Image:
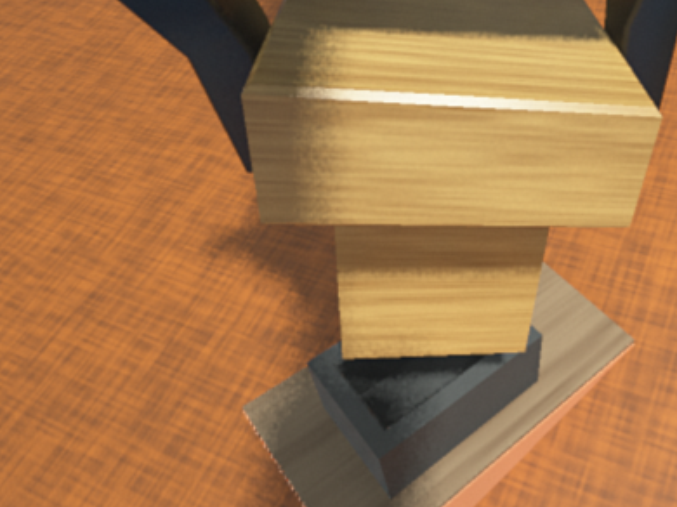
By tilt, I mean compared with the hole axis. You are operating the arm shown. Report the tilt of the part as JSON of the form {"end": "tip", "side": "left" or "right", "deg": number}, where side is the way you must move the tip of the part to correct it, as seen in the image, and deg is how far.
{"end": "tip", "side": "right", "deg": 7}
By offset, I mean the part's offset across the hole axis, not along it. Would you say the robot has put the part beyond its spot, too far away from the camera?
No
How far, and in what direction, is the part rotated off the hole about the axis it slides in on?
34 degrees clockwise
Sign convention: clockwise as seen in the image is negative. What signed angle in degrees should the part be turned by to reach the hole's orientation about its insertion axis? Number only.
34
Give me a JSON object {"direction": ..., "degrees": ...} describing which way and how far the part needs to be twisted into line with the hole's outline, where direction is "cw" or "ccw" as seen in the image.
{"direction": "ccw", "degrees": 34}
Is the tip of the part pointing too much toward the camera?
Yes
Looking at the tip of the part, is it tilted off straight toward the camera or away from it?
Toward
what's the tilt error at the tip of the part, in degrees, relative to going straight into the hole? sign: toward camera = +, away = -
+7°
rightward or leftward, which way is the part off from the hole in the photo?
rightward
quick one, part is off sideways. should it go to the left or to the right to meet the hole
to the left
